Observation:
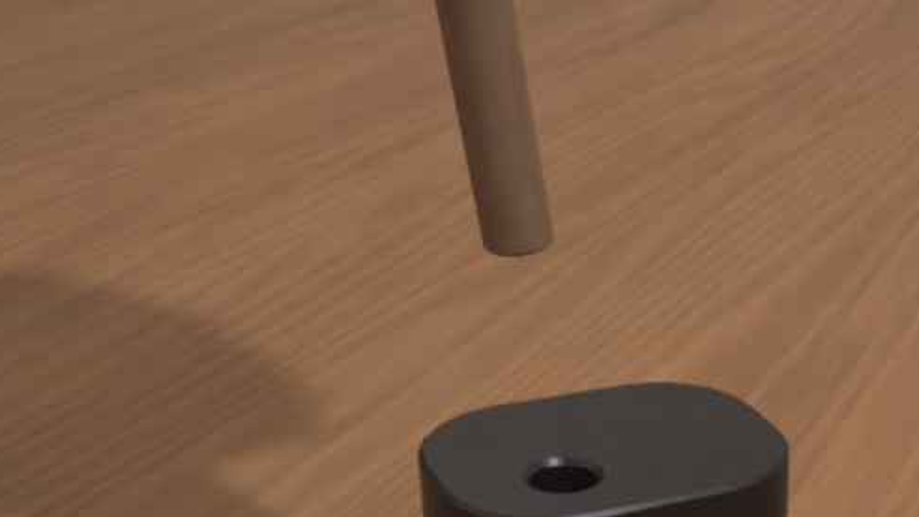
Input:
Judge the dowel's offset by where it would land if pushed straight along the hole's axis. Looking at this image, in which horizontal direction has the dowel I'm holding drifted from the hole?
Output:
To the left.
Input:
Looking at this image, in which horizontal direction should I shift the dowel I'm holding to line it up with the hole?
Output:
To the right.
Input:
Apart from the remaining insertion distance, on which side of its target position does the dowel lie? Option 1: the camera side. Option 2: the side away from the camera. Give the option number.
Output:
2
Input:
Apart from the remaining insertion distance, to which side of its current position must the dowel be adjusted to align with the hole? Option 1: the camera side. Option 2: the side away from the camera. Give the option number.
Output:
1
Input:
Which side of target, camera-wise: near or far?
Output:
Far.
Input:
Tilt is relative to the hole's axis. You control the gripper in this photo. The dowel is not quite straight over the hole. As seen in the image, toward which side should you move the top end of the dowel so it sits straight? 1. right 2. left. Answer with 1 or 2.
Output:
1
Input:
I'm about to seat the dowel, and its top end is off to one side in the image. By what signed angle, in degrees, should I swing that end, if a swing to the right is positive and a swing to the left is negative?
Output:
7°
